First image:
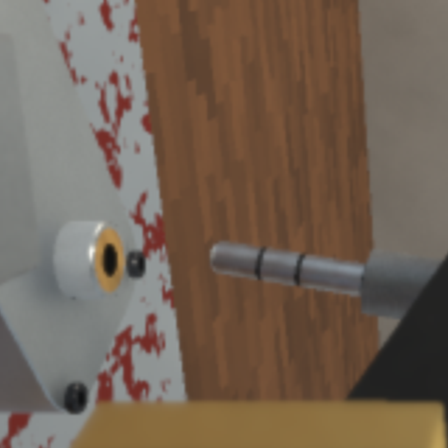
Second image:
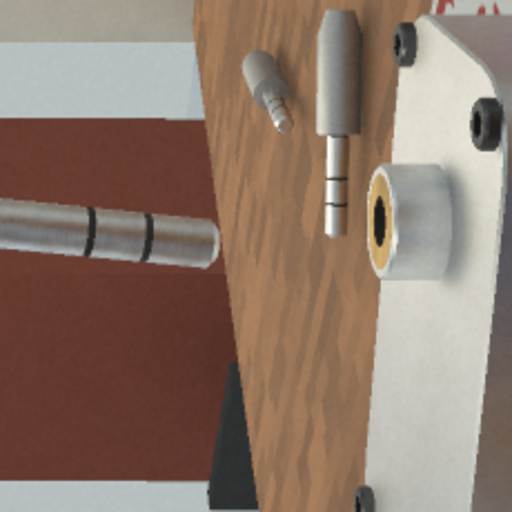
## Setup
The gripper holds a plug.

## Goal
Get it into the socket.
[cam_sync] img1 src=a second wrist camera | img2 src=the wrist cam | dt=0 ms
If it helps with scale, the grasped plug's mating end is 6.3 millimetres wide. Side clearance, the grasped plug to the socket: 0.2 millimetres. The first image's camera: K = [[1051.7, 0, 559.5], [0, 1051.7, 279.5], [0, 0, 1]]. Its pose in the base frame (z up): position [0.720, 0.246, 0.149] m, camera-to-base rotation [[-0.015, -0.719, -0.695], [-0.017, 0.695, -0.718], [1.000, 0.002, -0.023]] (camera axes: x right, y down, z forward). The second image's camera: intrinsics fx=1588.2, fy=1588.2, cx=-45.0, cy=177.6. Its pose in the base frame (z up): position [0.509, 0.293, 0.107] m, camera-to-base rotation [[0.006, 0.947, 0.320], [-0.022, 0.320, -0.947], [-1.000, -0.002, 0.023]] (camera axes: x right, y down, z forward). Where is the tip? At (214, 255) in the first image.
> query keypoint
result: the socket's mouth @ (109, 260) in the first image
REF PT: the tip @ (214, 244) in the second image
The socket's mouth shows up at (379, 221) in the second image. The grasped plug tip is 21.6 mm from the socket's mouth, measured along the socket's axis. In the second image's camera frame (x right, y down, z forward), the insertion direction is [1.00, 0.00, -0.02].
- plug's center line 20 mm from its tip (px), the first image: (317, 272)
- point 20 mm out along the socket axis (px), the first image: (211, 260)
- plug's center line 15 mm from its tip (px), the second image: (102, 233)
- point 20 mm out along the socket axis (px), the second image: (226, 221)
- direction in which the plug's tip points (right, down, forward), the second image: [0.99, 0.10, 0.11]
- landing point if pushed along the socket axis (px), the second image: (380, 244)
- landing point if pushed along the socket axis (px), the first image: (102, 255)

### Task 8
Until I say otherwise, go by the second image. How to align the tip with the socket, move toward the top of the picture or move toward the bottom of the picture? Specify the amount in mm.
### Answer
3.0 mm up

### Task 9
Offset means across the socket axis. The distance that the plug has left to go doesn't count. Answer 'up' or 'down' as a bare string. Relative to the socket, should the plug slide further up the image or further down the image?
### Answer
up

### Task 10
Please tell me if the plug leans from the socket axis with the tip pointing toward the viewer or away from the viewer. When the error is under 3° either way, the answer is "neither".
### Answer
away

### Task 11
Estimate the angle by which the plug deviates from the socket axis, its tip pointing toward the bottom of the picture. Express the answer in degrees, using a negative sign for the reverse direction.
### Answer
5

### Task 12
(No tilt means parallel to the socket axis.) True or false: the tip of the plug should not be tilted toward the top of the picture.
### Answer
False
